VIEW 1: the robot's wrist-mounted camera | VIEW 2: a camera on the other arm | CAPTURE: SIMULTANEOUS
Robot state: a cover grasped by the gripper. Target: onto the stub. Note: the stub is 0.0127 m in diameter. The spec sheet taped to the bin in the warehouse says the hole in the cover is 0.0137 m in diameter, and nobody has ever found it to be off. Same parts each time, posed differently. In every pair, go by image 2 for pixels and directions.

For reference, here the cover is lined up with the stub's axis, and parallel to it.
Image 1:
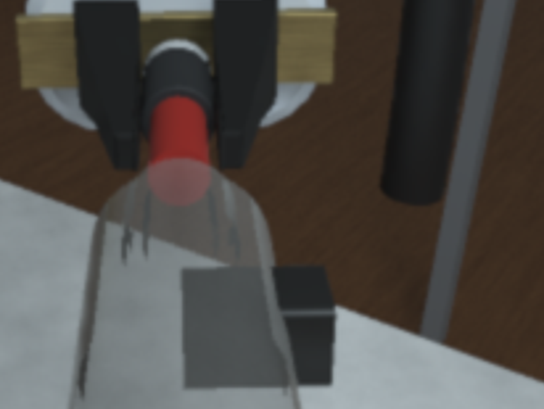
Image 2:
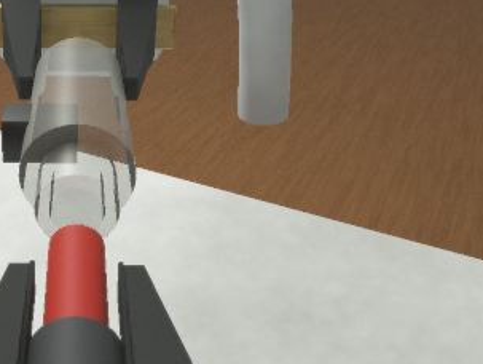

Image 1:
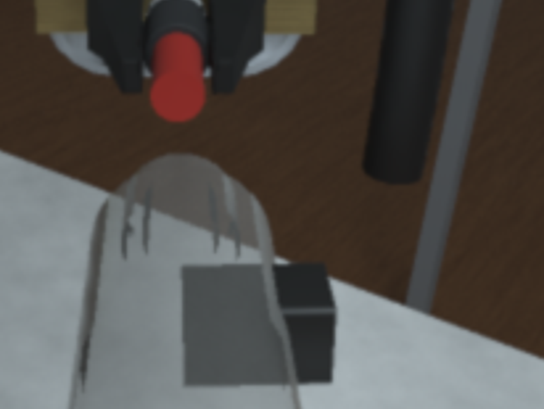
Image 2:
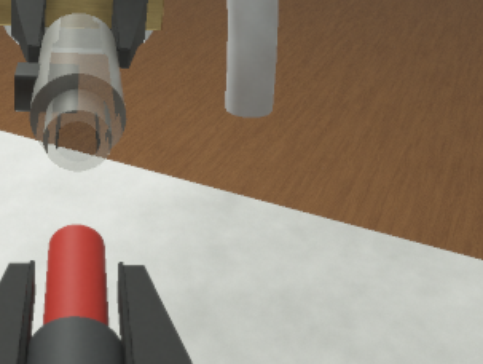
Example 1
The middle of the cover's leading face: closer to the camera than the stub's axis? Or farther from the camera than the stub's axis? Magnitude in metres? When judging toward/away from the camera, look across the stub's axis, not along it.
0.0019 m farther

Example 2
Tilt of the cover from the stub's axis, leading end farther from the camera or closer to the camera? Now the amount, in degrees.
1° closer

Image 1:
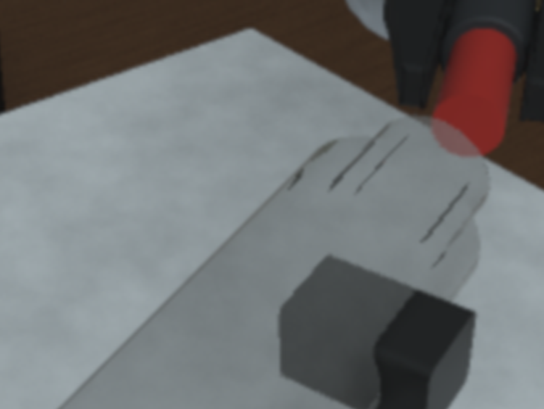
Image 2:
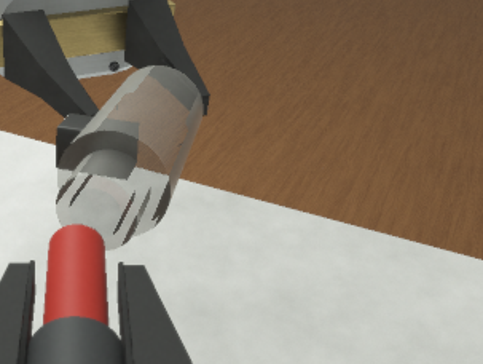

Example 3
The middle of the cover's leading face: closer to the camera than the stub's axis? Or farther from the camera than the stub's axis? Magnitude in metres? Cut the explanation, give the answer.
0.0012 m farther

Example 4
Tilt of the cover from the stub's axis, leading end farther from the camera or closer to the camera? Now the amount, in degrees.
7° closer

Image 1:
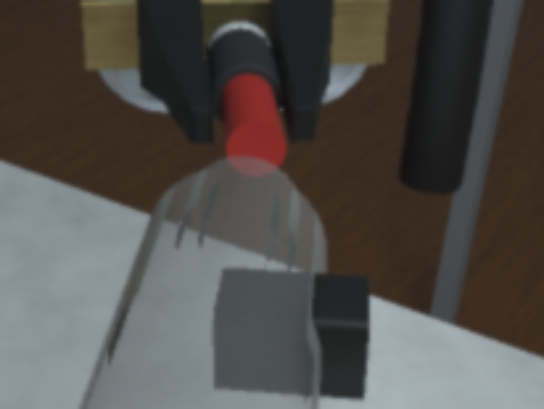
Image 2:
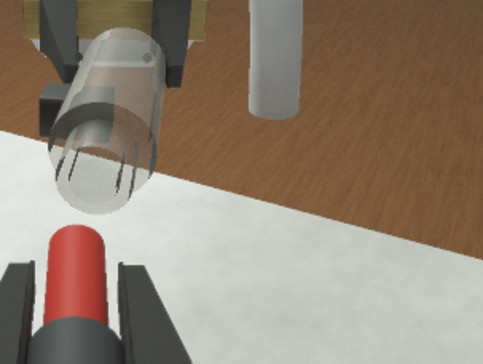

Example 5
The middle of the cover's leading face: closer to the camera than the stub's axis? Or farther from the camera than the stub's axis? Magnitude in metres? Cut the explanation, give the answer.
0.0001 m closer

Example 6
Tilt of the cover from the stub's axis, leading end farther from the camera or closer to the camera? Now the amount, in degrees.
1° closer

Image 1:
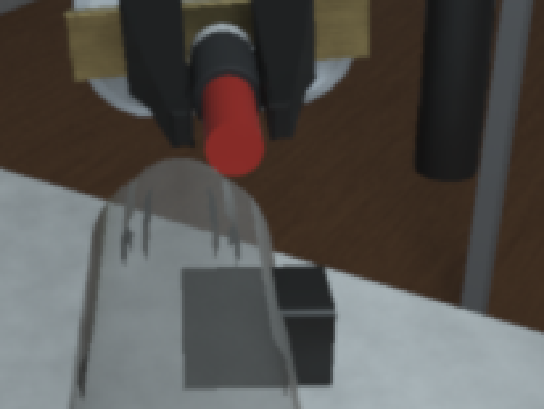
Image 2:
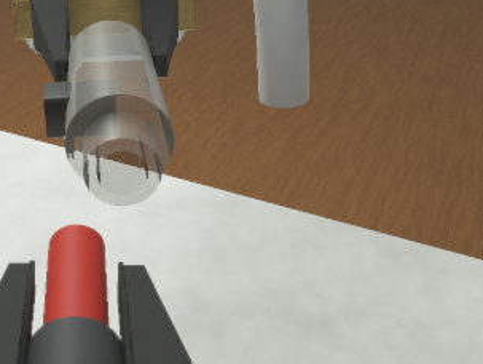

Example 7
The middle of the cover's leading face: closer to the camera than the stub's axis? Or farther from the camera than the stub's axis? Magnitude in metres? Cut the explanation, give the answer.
0.0007 m closer

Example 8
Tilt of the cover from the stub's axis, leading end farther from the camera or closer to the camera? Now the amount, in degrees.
0°

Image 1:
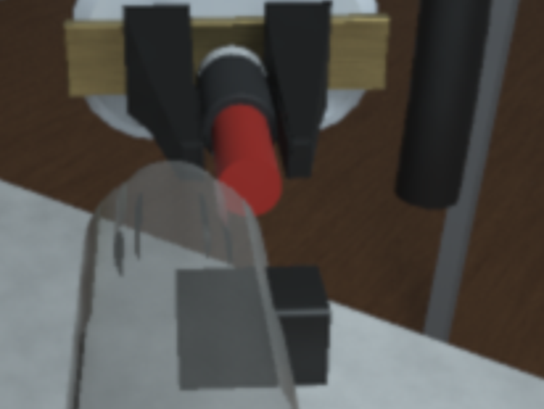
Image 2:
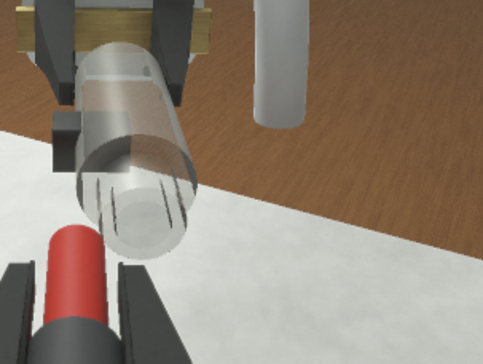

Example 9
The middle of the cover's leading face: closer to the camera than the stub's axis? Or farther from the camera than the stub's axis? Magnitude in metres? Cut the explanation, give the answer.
0.0016 m farther

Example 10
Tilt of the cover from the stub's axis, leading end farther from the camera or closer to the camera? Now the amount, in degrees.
0°
